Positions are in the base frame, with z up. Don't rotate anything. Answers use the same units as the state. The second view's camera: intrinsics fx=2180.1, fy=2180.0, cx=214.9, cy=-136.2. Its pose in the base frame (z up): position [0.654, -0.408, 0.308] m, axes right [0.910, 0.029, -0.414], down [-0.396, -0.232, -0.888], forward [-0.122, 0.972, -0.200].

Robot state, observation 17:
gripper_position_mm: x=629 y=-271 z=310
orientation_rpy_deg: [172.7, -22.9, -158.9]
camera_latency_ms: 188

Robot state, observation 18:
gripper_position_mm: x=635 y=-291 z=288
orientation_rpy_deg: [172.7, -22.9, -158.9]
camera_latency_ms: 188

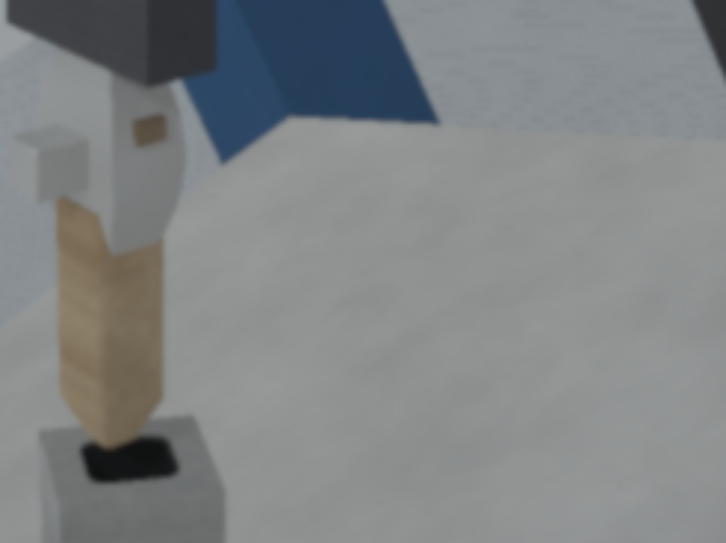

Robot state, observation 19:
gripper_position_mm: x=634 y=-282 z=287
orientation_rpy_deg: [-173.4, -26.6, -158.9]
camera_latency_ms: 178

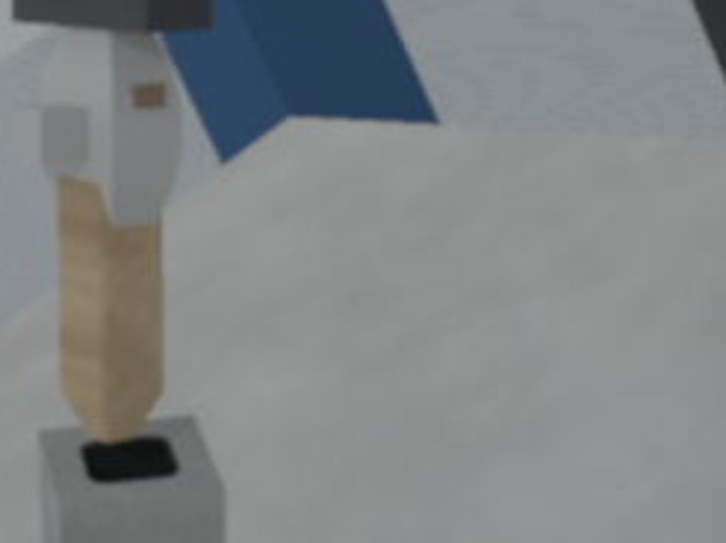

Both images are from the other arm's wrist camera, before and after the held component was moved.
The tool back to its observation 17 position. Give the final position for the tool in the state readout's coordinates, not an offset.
x=629 y=-271 z=310

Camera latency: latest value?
178 ms
